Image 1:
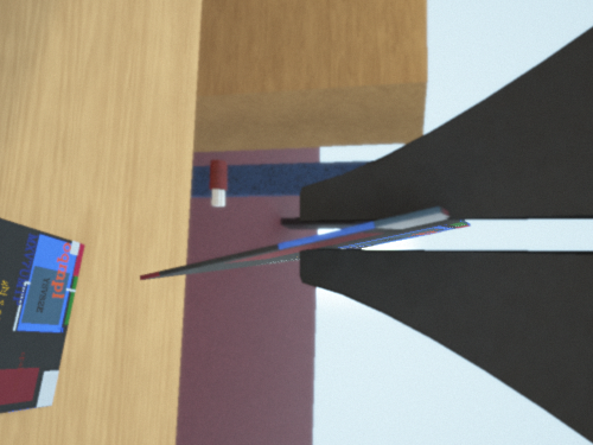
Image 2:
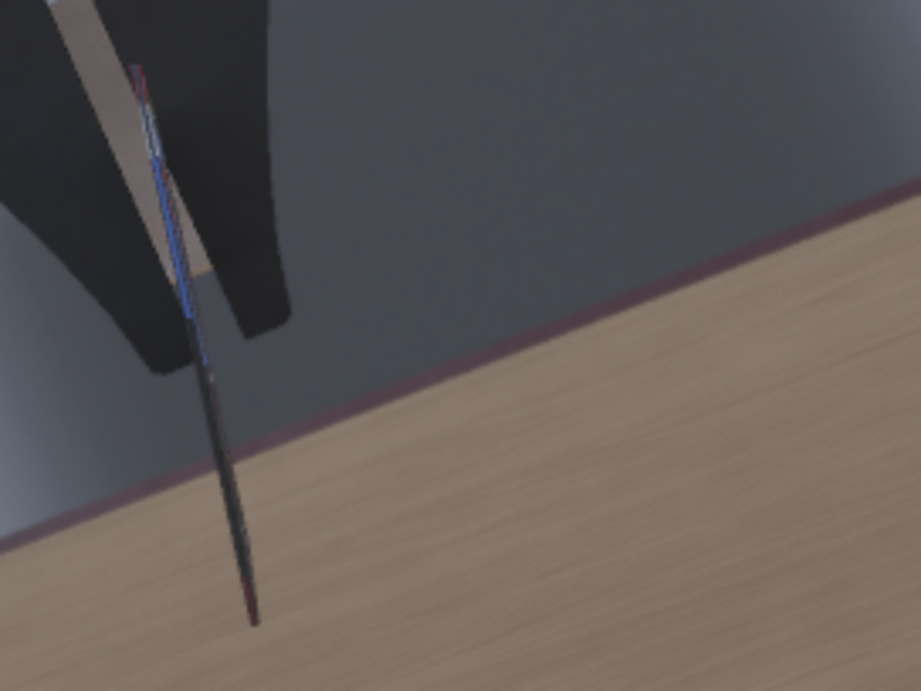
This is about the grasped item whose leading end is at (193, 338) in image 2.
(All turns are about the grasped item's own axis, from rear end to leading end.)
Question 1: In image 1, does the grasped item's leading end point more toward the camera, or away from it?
away
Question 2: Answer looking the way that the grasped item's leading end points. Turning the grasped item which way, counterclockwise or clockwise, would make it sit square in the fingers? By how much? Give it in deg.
12° clockwise
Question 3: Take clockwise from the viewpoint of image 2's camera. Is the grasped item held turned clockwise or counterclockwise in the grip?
clockwise
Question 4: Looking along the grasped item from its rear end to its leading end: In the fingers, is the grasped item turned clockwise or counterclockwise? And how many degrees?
12° counterclockwise
